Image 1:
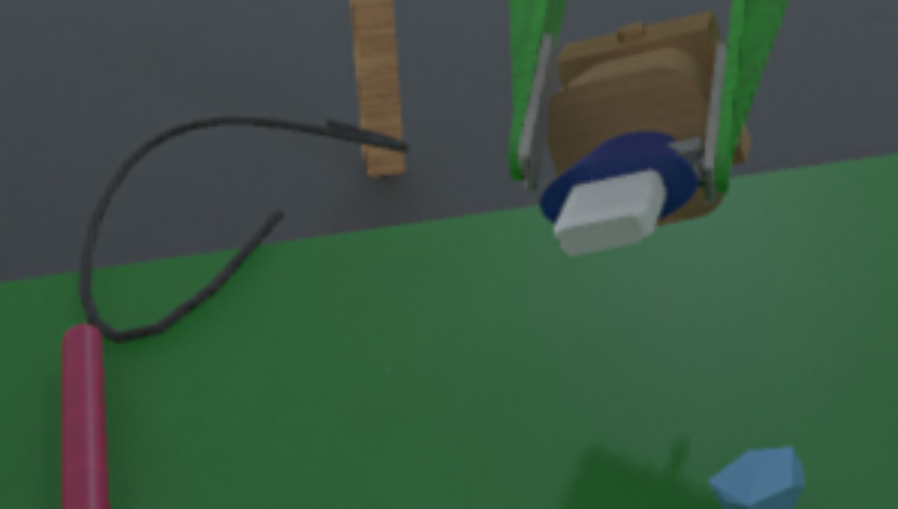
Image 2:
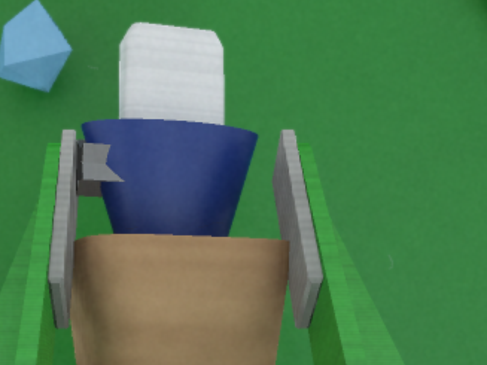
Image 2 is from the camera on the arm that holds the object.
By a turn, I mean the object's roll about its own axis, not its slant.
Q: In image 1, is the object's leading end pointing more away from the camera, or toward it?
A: toward
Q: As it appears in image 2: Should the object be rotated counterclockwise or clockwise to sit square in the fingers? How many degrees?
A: counterclockwise, 17 deg
